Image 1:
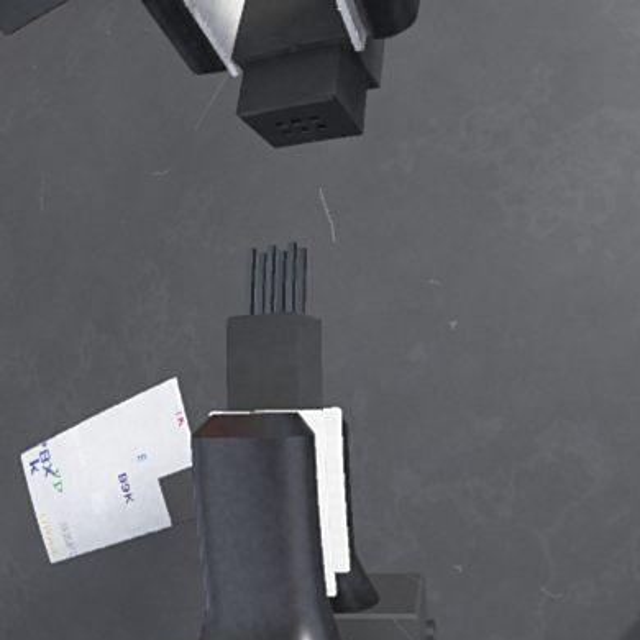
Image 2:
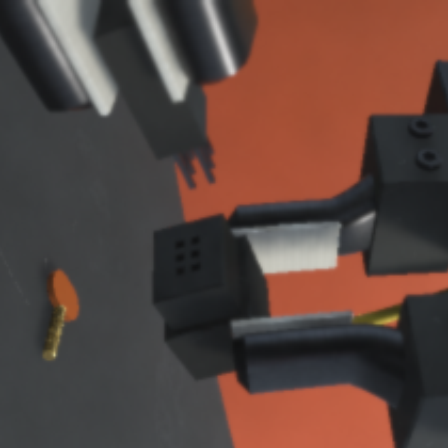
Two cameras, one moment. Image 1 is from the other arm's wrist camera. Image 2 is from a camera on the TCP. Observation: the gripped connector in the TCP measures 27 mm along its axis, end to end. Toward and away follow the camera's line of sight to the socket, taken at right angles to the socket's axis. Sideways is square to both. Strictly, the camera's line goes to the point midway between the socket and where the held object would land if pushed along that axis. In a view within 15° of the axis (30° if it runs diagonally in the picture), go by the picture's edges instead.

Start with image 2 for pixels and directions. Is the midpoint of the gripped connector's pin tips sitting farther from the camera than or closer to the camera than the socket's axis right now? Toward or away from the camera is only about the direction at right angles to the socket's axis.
closer

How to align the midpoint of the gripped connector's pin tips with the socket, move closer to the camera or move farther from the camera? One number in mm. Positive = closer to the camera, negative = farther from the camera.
-5.6

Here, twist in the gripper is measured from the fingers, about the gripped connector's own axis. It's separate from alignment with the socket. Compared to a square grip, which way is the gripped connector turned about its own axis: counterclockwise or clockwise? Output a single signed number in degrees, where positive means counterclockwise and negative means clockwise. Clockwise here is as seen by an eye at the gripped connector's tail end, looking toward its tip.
11
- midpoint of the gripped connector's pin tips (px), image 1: [277, 248]
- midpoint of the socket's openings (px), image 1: [300, 126]
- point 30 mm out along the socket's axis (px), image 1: [287, 350]
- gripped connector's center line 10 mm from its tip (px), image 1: [274, 339]
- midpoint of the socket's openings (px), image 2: [187, 255]
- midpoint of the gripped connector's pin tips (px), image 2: [202, 169]
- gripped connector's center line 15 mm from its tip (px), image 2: [162, 85]
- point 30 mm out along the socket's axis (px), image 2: [108, 119]
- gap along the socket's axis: 19.6 mm
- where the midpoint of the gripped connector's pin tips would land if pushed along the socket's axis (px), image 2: [243, 256]
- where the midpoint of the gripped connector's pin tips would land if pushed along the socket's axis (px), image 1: [292, 92]
